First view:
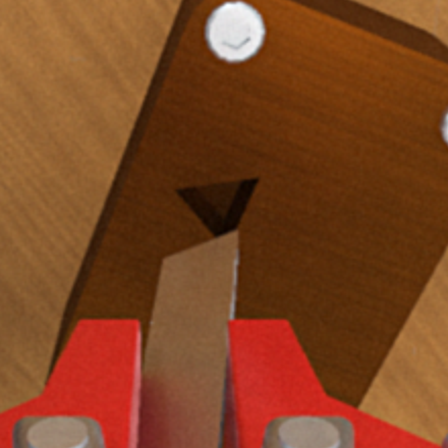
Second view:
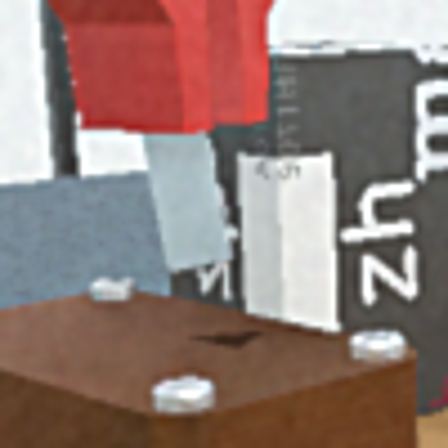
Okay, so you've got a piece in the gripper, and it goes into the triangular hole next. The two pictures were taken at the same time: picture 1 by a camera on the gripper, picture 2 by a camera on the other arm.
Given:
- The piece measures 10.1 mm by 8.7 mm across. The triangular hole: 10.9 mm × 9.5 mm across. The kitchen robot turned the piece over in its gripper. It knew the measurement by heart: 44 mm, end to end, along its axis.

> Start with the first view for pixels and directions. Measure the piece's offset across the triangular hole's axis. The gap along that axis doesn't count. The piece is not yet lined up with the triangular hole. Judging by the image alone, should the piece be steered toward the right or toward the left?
Toward the right
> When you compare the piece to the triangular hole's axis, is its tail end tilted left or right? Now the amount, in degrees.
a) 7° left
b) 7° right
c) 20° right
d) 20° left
a
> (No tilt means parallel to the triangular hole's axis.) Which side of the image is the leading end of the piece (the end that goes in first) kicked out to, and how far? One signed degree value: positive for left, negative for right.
-7°
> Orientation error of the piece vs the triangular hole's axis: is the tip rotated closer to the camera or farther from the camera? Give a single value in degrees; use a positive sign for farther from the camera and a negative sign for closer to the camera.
-13
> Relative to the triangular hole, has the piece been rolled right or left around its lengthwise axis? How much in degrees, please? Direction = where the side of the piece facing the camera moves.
20° left
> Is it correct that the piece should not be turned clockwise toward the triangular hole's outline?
No
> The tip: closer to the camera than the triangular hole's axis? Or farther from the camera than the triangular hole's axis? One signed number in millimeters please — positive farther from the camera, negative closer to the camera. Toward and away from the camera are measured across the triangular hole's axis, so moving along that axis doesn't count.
3.1
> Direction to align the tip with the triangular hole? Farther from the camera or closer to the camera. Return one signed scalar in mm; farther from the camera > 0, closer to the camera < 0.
-3.1
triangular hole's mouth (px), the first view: (220, 206)
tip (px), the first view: (212, 262)
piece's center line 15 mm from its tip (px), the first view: (201, 349)
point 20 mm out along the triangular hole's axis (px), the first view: (226, 275)
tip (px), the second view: (211, 263)
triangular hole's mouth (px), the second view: (230, 338)
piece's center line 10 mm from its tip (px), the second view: (196, 190)
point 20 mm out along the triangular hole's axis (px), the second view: (223, 189)
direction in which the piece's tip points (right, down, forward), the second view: [0.19, 0.98, 0.08]
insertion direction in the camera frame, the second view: [0.04, 0.96, 0.27]
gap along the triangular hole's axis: 9.8 mm
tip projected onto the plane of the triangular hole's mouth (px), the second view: (214, 335)
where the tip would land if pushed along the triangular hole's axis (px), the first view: (210, 229)
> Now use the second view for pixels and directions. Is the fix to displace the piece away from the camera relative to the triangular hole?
No
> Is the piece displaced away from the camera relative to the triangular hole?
Yes
